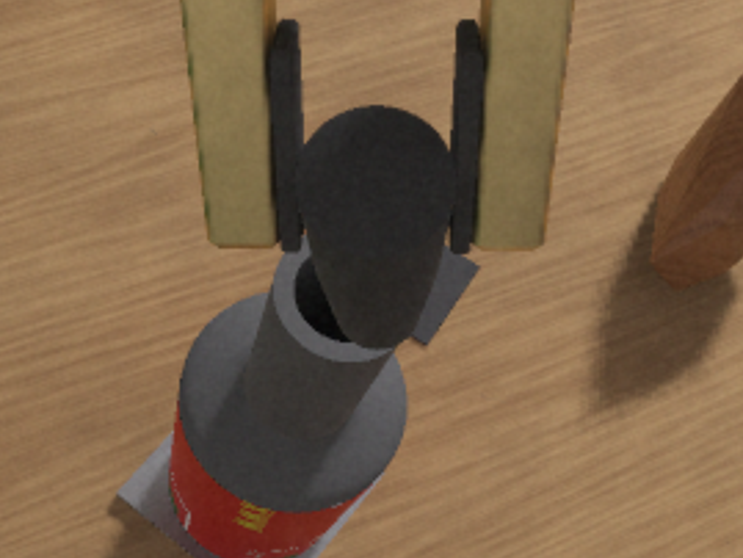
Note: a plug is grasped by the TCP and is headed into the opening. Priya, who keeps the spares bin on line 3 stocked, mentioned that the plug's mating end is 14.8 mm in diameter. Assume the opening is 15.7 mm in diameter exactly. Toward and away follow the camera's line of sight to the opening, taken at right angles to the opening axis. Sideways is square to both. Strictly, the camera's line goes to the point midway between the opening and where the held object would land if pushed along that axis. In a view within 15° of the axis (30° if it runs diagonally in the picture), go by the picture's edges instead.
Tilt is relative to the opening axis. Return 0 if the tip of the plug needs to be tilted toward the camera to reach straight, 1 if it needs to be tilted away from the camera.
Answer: 0

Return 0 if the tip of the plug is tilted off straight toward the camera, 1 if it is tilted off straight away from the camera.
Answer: 1

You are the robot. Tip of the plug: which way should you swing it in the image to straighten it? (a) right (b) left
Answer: b

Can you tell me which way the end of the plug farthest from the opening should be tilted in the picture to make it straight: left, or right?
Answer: Right

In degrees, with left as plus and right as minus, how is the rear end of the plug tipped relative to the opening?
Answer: +9°

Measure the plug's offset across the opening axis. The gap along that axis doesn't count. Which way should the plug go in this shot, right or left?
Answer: It should go left.

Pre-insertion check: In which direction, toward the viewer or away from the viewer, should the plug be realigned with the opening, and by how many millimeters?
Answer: Away from the viewer, 5.5 mm

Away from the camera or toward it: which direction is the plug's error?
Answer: Toward the camera.

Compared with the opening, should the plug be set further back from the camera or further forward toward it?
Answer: Further back
